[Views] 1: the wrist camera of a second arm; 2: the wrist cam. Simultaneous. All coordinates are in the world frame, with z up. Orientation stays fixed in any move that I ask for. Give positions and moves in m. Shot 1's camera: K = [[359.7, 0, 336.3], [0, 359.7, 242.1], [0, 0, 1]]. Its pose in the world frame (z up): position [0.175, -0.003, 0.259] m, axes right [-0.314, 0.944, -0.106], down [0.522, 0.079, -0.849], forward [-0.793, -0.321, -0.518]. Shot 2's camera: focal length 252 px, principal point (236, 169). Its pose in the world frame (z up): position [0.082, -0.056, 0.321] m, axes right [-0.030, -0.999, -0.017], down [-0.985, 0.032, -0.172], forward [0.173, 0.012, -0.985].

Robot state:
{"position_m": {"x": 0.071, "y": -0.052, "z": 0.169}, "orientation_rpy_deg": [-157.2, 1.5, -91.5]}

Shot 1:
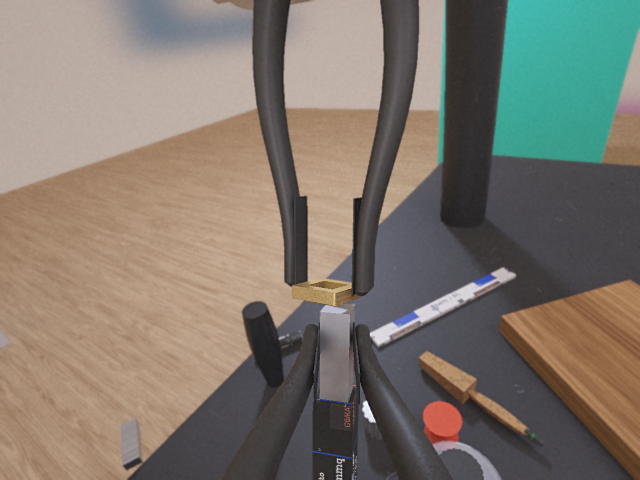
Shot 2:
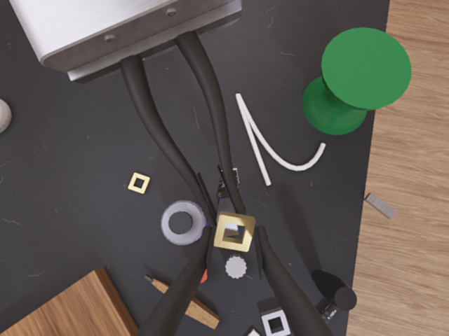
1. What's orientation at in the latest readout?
[-157.2, 1.5, -91.5]
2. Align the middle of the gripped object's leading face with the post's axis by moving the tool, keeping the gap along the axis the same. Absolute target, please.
{"x": 0.070, "y": -0.048, "z": 0.169}
